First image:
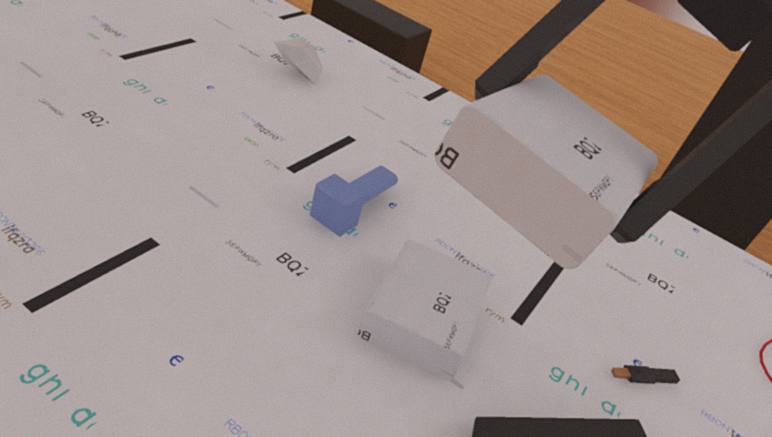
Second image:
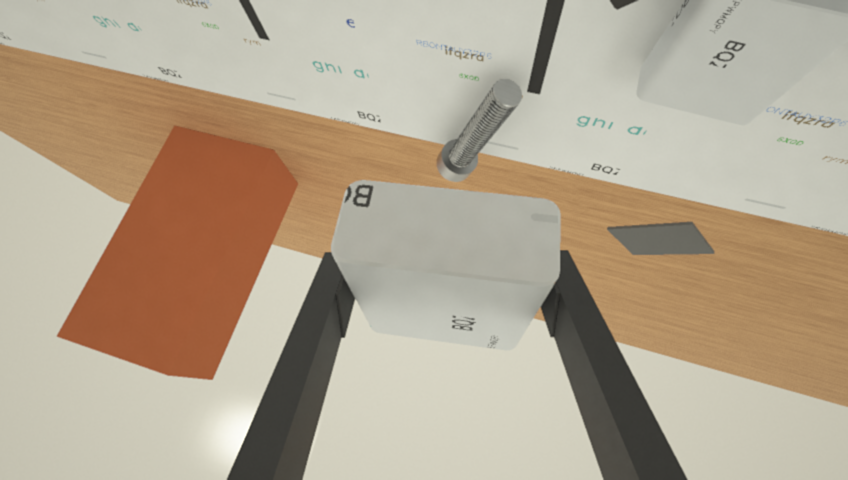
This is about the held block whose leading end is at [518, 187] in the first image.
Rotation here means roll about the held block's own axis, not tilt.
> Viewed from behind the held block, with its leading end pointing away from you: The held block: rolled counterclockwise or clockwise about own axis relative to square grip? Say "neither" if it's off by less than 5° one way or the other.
Clockwise
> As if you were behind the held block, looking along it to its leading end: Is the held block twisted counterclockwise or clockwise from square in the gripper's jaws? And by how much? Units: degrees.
8° clockwise
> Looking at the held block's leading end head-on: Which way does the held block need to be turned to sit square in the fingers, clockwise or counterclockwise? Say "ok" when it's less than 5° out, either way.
Clockwise
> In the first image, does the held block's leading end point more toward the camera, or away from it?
Toward
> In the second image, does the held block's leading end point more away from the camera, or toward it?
Away
